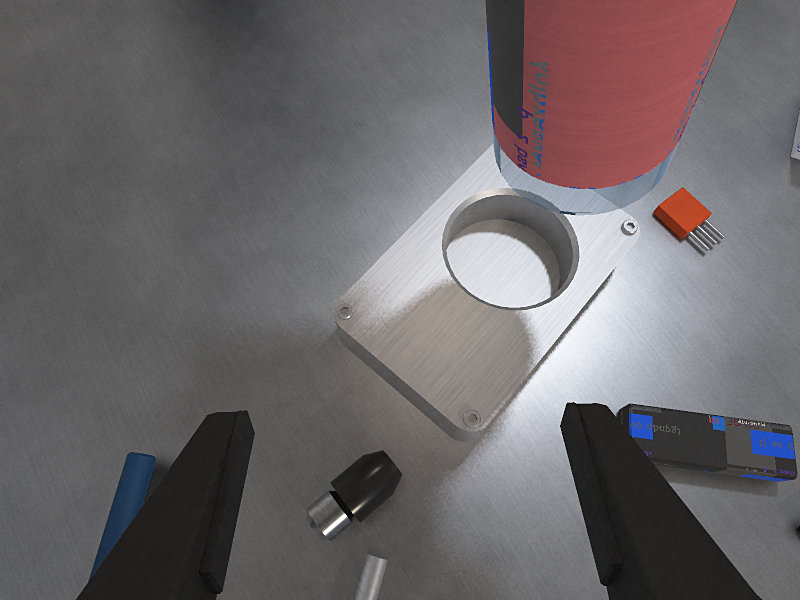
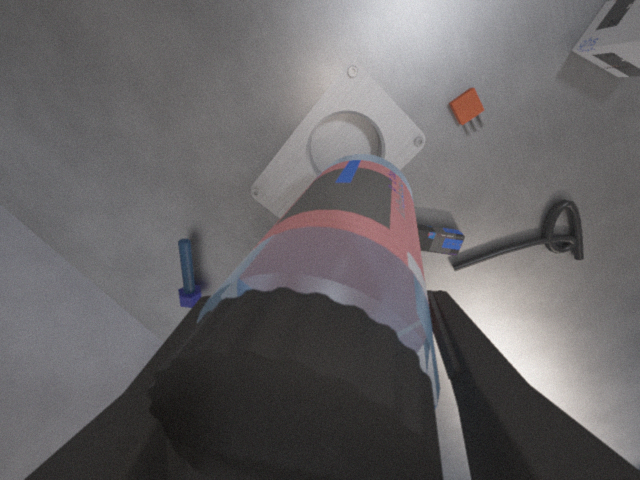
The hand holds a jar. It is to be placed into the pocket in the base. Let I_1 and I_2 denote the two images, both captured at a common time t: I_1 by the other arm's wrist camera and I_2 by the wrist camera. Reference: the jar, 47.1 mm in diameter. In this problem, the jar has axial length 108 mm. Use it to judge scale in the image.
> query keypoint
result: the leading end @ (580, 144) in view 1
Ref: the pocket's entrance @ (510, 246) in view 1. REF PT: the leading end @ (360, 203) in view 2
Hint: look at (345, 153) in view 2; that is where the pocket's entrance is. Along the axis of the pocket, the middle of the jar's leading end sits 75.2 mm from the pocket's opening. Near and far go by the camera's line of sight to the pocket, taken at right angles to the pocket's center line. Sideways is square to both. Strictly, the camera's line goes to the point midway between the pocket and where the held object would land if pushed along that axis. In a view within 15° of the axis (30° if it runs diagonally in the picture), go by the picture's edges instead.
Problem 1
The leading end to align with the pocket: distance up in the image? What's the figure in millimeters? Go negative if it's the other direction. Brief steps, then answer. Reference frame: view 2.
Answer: Leading end at (360, 203), pocket at (345, 153)
Gap along the axis ≈ 75.2 mm
Pushed straight in, it lands at (351, 165)
Its miss has a component of 11.1 px down in the image
Scale that way ≈ 1.45 px/mm
Offset = 11.1 / 1.45 = 7.7 mm
=> 7.7

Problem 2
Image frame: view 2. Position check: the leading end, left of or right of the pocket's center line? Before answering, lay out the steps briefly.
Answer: Leading end at (360, 203), pocket at (345, 153)
Gap along the axis ≈ 75.2 mm
Pushed straight in, it lands at (351, 165)
Its miss has a component of 7.0 px right
Scale that way ≈ 1.43 px/mm
Offset = 7.0 / 1.43 = 4.9 mm
=> right

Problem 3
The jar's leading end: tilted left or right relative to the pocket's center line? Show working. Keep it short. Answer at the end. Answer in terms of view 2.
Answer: Leading end at (360, 203)
50 mm back along its center line: (343, 257)
If it were straight, that would be at (373, 260)
The difference has a component of 29.5 px left
At about 3.12 px/mm, that's 29.5 / 3.12 = 9.5 mm
Its tail end leans asin(9.5 / 50) = 11° that way, so its leading end points right
=> right

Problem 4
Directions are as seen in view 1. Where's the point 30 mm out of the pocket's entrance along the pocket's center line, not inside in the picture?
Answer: (526, 207)

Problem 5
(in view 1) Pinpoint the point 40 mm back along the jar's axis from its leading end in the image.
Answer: (599, 28)

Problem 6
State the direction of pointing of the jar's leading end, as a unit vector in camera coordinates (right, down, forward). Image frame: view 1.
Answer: [0.18, 0.38, 0.91]

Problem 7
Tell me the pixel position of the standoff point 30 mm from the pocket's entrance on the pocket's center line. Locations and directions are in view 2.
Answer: (347, 164)

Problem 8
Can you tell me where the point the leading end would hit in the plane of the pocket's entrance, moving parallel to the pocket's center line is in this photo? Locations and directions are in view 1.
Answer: (524, 263)

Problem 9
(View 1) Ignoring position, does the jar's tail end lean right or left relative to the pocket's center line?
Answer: left

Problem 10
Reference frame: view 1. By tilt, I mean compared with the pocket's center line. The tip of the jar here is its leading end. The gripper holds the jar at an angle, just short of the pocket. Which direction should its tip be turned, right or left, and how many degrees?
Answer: Left, 10 degrees
